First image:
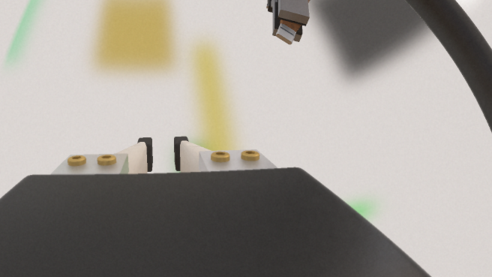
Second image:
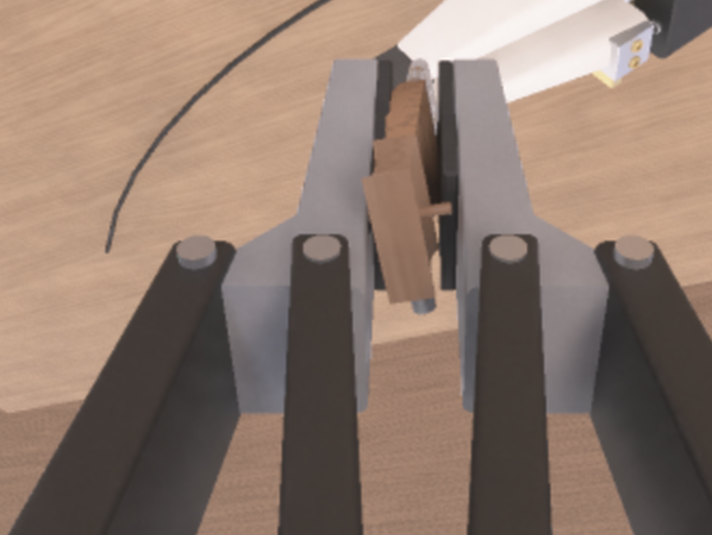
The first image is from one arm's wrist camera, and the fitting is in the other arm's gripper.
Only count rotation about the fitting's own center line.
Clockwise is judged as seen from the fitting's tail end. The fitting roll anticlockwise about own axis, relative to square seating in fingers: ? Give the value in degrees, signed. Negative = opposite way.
11
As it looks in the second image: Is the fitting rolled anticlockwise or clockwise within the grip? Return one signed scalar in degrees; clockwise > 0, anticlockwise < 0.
-11
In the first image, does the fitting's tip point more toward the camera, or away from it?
toward
